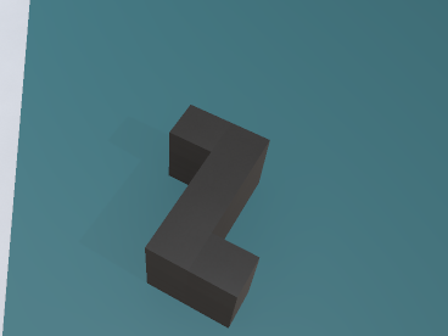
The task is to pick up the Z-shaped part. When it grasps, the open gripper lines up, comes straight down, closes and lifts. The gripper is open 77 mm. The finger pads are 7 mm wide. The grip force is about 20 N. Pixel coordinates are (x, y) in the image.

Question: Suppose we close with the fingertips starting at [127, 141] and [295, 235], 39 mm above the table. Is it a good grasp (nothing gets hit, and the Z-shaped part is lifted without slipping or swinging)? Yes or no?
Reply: No
